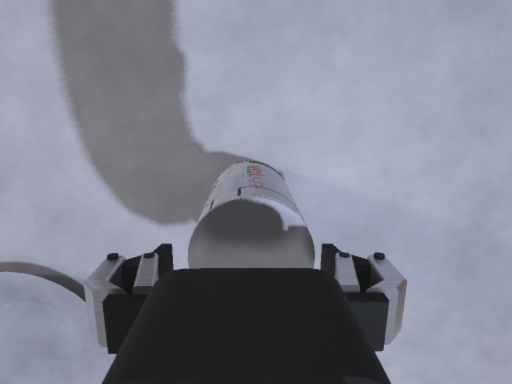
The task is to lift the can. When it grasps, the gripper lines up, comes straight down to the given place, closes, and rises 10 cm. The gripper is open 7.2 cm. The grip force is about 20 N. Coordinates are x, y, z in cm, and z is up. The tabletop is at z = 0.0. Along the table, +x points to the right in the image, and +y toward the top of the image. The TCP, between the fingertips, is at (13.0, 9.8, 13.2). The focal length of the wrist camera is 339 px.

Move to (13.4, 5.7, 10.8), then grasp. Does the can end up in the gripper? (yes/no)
no
